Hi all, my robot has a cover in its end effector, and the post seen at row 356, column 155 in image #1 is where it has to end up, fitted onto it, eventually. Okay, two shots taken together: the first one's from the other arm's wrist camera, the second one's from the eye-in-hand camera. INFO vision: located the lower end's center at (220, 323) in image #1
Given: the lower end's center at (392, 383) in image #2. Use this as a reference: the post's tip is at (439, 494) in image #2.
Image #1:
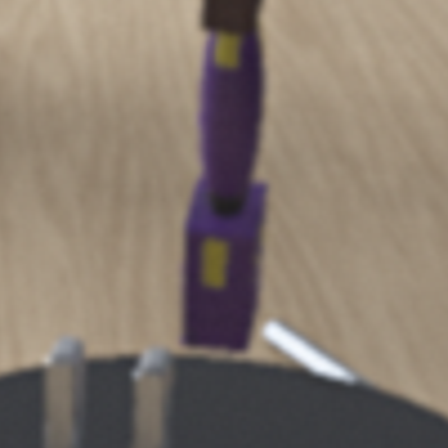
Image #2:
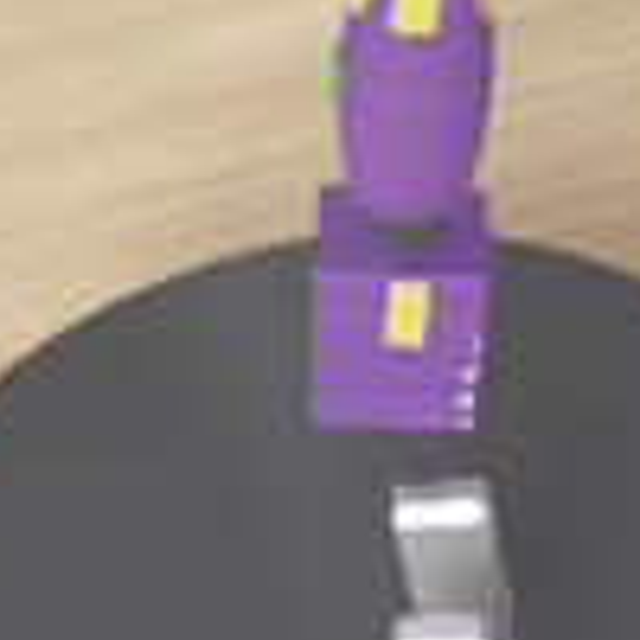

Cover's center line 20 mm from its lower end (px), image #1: (227, 188)
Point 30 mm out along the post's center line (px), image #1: (169, 129)
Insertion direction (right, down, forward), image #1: [-0.06, 0.83, 0.56]
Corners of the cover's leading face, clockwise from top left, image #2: (315, 337), (470, 344), (473, 432), (310, 425)
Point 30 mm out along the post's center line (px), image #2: (379, 220)
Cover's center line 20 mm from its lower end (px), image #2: (405, 204)
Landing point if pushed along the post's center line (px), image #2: (400, 417)
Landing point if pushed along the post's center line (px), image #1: (218, 353)

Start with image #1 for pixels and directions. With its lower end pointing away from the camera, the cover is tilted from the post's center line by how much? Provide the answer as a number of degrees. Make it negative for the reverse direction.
11.2

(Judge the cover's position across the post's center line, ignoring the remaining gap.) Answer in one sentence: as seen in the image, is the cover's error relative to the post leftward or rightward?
Its error is rightward.

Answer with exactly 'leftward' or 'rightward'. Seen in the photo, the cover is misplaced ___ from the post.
rightward

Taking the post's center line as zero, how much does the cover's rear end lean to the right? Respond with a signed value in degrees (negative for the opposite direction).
-1.7

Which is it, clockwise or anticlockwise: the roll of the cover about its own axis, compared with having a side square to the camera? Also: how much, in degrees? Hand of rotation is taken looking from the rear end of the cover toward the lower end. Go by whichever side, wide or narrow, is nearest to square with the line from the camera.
6.2° clockwise

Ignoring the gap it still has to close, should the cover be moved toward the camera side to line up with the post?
Yes

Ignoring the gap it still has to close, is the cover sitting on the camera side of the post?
No

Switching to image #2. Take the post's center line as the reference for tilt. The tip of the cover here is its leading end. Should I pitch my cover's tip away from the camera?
No.

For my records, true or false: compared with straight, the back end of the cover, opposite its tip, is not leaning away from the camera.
True

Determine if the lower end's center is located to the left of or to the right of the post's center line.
Left
